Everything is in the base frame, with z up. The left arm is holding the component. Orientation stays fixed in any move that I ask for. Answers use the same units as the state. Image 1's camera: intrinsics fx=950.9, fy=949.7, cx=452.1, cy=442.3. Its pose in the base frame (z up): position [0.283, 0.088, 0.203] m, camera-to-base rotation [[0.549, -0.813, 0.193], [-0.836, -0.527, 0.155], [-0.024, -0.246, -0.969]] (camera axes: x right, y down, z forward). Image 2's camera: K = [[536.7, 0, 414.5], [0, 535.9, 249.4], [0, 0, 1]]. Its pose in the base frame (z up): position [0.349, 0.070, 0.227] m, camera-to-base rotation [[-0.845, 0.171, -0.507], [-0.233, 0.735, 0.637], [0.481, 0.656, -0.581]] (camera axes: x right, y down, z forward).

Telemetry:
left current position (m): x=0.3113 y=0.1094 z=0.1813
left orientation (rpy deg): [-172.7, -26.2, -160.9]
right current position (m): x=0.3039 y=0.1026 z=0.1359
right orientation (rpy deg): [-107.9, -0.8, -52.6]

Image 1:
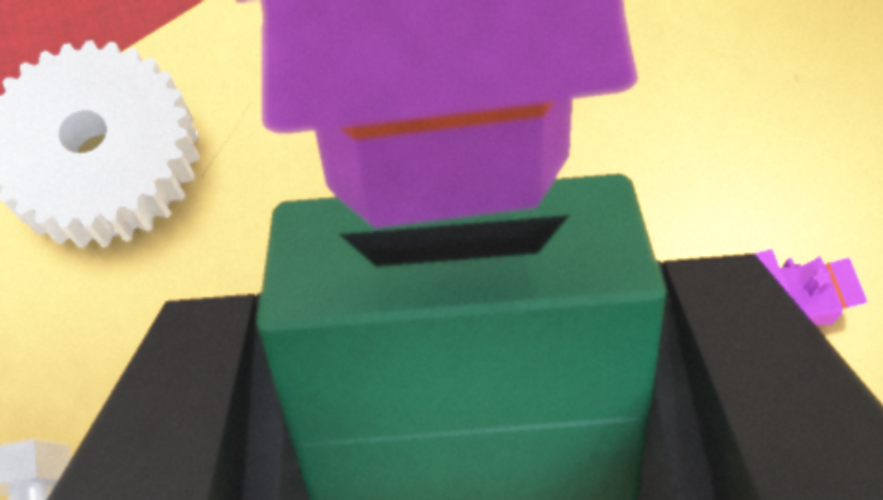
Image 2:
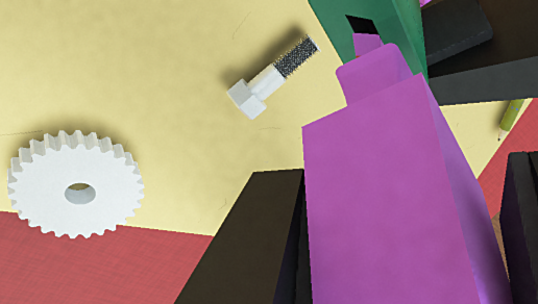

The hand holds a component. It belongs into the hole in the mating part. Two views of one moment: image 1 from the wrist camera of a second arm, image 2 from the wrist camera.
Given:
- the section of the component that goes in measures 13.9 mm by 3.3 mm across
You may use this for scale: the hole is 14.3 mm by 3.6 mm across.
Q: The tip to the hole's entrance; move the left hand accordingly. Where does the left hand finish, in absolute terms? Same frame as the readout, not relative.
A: x=0.3108 y=0.1090 z=0.1771
